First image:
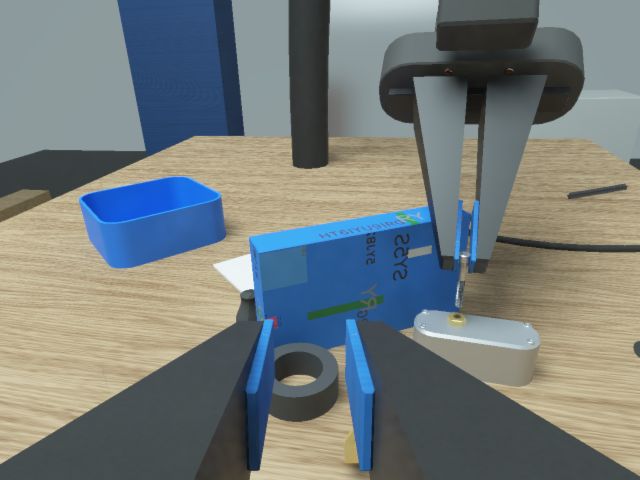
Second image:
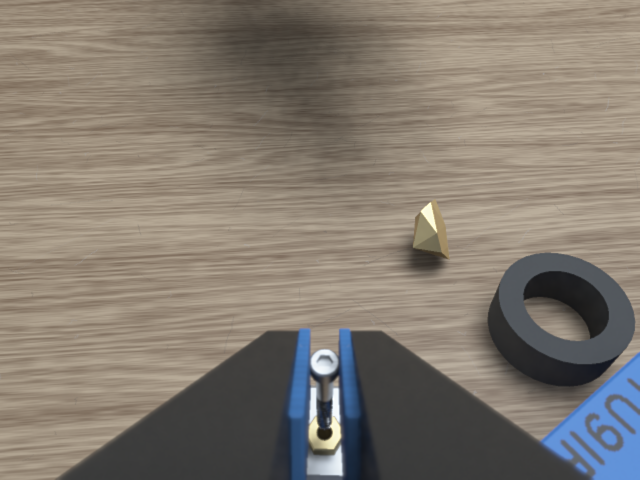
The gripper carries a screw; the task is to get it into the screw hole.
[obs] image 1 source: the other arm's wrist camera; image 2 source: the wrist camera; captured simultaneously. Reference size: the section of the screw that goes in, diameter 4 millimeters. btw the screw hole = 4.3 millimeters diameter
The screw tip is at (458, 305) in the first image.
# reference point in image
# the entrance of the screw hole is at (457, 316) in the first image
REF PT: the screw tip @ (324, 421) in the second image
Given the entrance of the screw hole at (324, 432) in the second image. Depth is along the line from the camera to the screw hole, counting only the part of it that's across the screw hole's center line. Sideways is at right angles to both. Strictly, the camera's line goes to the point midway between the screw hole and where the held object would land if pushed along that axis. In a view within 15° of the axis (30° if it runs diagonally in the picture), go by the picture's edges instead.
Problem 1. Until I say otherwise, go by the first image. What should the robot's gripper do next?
It's lined up and straight, so push it straight in.
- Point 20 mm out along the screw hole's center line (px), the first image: (460, 285)
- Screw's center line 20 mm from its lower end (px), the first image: (462, 274)
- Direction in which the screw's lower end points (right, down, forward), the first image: [0.04, 0.91, 0.42]
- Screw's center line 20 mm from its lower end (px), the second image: (324, 387)
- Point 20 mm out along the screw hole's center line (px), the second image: (324, 400)
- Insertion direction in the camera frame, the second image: [0.00, 0.63, 0.78]
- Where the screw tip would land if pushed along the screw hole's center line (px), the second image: (324, 432)
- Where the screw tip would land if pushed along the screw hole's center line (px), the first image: (457, 316)

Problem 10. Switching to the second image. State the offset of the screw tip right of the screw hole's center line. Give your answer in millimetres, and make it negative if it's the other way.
0
